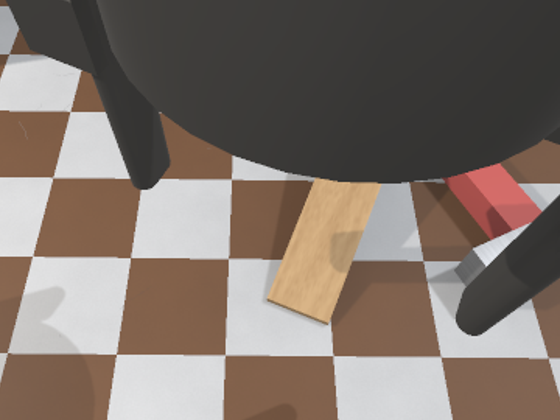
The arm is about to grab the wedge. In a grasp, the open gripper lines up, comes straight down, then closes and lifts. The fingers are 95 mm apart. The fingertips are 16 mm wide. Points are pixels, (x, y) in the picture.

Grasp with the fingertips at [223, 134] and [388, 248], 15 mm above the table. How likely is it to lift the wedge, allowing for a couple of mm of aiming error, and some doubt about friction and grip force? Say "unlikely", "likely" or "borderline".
borderline
